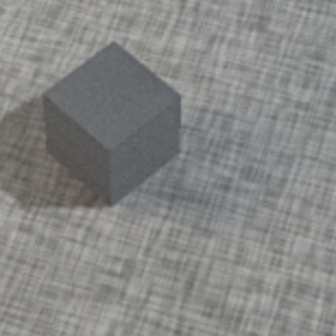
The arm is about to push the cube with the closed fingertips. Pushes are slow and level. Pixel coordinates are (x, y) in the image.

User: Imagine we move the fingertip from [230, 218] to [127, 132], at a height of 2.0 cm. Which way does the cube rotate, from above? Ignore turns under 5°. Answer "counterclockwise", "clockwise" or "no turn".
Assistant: no turn
